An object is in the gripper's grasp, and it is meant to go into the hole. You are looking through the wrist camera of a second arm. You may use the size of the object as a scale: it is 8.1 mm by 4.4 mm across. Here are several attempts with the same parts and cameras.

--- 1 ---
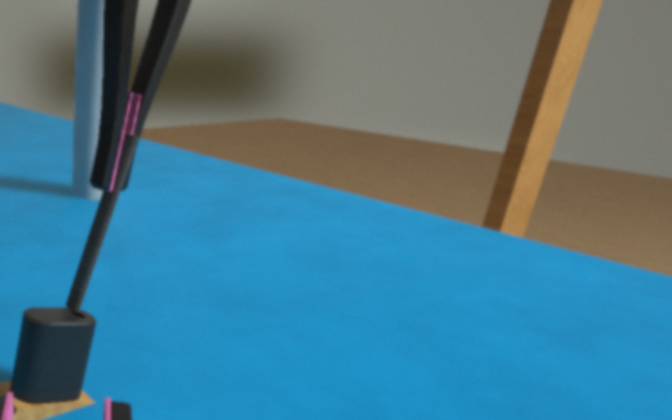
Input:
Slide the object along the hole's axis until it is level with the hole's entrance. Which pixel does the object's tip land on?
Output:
(72, 309)

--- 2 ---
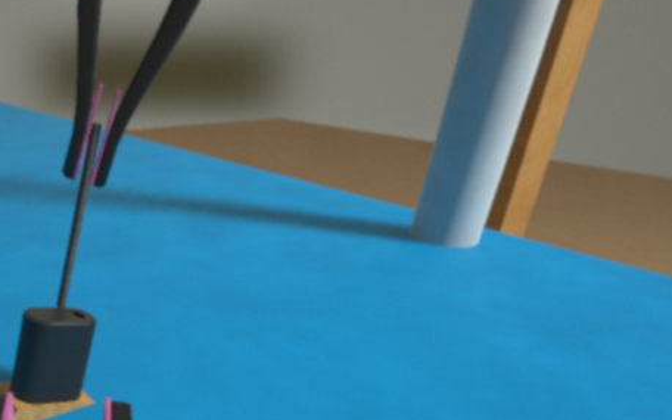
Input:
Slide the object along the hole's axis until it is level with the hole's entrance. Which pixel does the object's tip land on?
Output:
(60, 308)

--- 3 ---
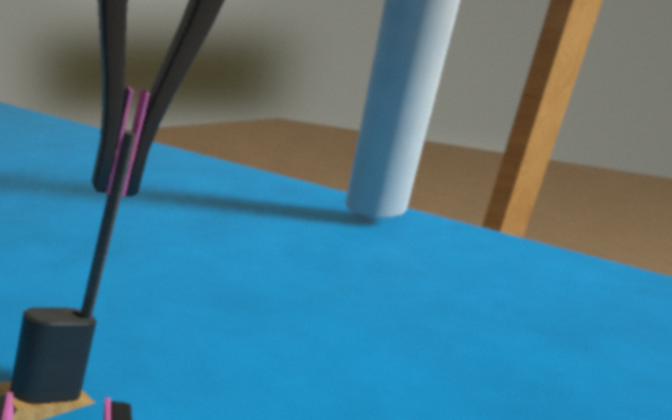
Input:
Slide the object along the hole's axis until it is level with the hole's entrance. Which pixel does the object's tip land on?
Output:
(85, 319)

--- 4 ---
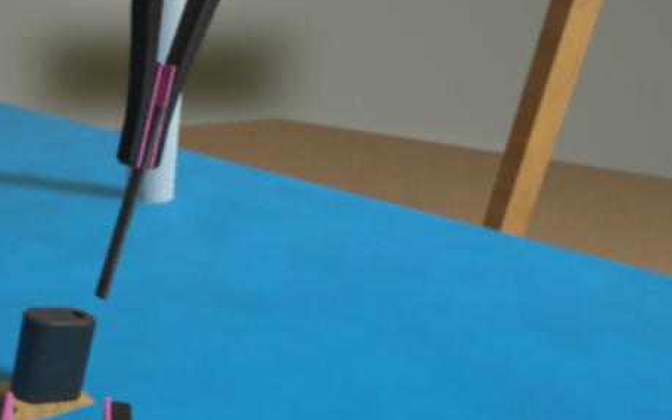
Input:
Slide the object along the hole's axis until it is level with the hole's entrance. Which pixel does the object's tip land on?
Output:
(94, 325)

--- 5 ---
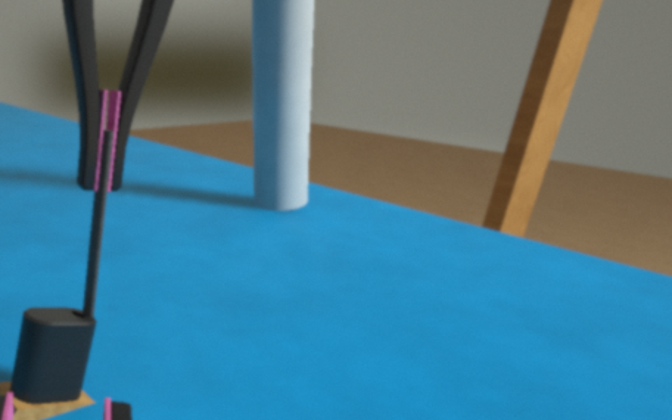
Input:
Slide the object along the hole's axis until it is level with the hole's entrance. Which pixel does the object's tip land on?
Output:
(87, 315)

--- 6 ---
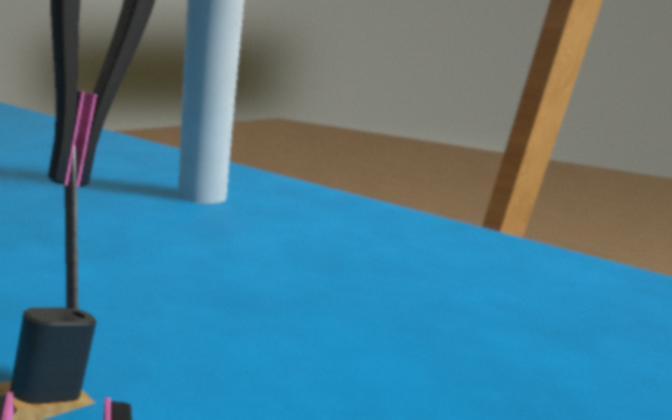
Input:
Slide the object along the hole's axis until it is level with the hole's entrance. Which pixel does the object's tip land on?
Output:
(71, 314)

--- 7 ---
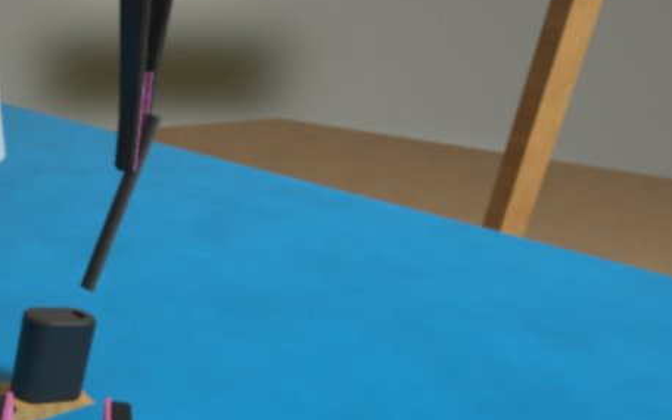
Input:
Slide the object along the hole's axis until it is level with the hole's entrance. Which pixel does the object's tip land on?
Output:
(82, 311)

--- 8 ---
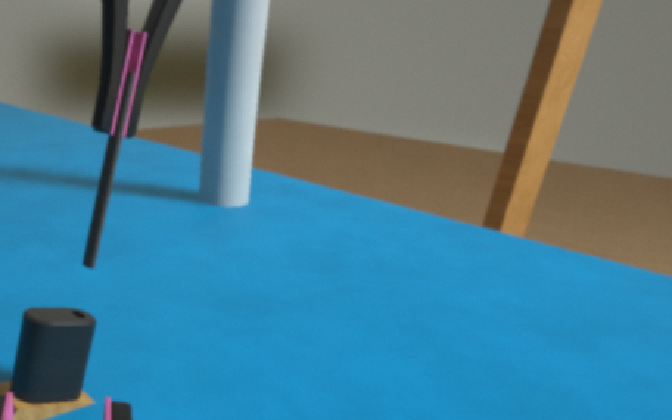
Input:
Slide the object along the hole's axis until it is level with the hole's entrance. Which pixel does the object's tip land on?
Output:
(78, 314)
